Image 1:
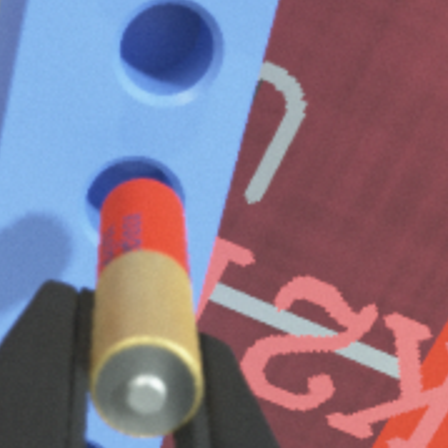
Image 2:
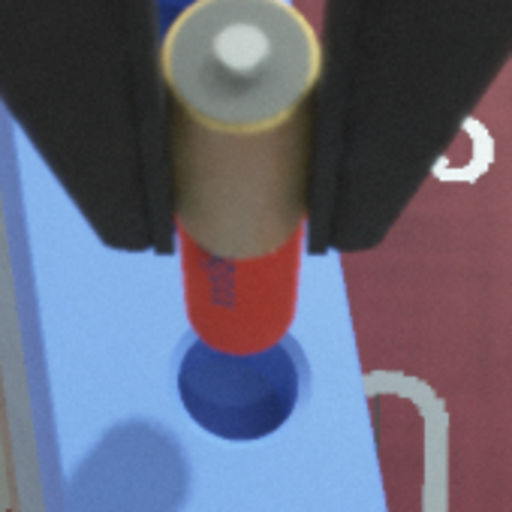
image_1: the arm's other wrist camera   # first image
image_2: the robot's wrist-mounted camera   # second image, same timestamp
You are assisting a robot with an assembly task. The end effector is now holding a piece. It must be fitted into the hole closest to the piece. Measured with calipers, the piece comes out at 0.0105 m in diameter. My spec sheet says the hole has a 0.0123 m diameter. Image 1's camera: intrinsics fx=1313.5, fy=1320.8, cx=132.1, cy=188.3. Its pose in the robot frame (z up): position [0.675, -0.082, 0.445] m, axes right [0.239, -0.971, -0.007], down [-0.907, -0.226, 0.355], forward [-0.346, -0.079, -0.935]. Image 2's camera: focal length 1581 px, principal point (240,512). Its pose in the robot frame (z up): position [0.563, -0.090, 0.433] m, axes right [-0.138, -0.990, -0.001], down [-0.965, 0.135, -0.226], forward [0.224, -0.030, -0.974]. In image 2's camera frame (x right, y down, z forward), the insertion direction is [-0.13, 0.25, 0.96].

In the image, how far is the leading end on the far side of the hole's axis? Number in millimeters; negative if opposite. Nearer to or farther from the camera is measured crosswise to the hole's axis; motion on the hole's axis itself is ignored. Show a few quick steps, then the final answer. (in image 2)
Image 2: leading end at (240,303), hole at (240,379)
Image 1: leading end at (142,218), hole at (131,206)
Let g be the gap along the axis, d the offset away from image 2's camera, and s the offset to the right in image 2
s ≈ -2.6 mm
In image 2 it looks 6.6 mm out along the axis: 0.35 g + 0.94 d + 0.02 s = 6.6
In image 1 it looks 1.7 mm out along the axis: 0.41 g - 0.48 d + 0.77 s = 1.7
Solving: g = 12.1 mm, d = 2.6 mm
Answer: 2.6
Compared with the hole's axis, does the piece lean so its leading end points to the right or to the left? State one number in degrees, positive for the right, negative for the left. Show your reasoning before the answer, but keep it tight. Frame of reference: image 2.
Leading end at (240,303)
30 mm back along its center line: (240,155)
If it were straight, that would be at (294,154)
The difference has a component of 49.8 px to the left
At about 13.37 px/mm, that's 49.8 / 13.37 = 3.7 mm
Its tail end leans asin(3.7 / 30) = 7° that way, so its leading end points to the right
Answer: 7
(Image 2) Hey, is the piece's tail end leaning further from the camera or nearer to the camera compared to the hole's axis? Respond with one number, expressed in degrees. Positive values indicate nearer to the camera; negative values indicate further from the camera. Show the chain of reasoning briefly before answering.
If it were straight, the piece would be seen about 23° from end-on
It's seen about 21° from end-on
Its tail end leans 23 - 21 = 2° nearer to the camera, so its leading end points further from the camera
Answer: 2
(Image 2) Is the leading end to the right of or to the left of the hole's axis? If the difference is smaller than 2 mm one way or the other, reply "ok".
left
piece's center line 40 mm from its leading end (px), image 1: (145,370)
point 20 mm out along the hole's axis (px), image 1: (152,272)
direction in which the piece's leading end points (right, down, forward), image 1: [0.00, -0.34, 0.94]
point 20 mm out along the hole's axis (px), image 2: (270,305)
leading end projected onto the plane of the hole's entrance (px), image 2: (224,347)
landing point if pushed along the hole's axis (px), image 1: (130,181)
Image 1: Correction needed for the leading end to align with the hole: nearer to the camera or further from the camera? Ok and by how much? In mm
further, 3.5 mm
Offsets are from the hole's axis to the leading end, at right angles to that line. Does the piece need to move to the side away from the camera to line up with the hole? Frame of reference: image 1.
Yes
